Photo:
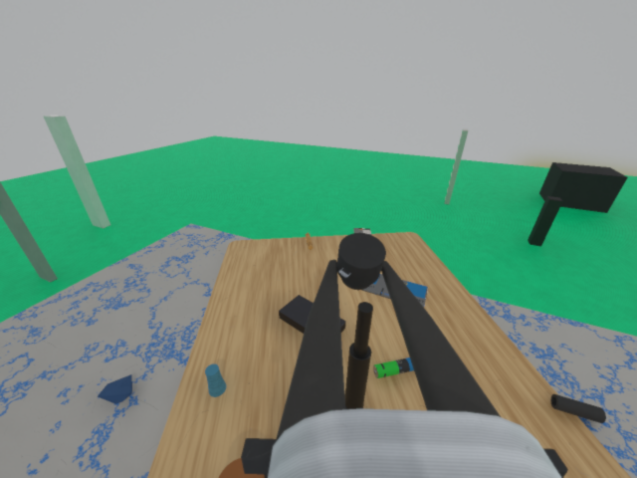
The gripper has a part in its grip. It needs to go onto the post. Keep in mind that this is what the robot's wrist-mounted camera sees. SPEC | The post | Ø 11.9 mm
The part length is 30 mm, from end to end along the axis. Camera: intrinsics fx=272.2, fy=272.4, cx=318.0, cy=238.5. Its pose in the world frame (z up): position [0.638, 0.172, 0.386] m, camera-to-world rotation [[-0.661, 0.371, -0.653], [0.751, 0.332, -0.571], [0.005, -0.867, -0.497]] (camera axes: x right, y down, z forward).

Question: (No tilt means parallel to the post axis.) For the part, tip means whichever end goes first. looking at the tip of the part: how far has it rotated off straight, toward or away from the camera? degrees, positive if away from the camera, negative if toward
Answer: +17°

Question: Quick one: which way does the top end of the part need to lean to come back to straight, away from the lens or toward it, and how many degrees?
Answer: Away from the lens, 17°

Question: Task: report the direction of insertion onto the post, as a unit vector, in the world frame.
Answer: [0.00, 0.00, -1.00]

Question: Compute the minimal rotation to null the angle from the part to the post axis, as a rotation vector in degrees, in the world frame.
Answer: [12, -13, 0]

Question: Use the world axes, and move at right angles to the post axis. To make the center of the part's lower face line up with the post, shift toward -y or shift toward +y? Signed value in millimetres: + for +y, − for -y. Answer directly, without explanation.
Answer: 7.2
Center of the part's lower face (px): (356, 276)
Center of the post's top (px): (365, 307)
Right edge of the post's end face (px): (373, 308)
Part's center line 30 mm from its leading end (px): (362, 249)
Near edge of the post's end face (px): (365, 312)
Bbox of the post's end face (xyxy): [358, 301, 373, 312]
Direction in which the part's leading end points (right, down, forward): [-0.02, 0.68, 0.73]
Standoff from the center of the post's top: 29.5 mm
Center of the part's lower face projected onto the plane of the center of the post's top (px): (353, 306)
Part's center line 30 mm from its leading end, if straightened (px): (359, 240)
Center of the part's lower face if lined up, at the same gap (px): (369, 276)
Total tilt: 17°
